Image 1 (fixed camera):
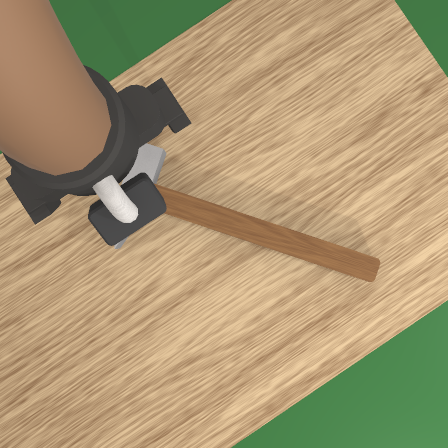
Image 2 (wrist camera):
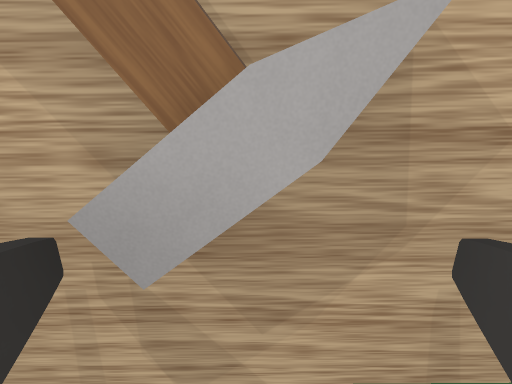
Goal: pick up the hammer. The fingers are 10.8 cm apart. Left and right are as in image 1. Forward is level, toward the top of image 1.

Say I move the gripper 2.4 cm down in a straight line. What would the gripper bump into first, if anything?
The table
